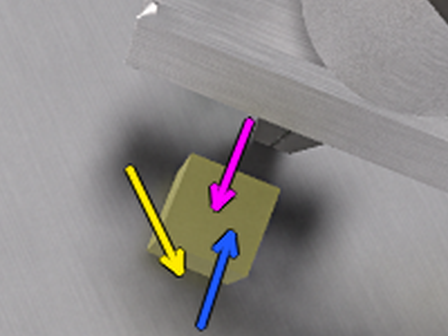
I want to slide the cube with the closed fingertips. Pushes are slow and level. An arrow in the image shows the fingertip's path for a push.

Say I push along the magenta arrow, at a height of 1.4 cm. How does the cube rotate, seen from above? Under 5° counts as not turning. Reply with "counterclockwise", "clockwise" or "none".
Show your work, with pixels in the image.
The push goes from (249, 121) to (216, 206).
In the image, it goes mostly down.
The center of mass is at (210, 221).
The push's line passes through the center of mass.
Pushing down, through the center of mass, slides it with almost no turn.
Answer: none
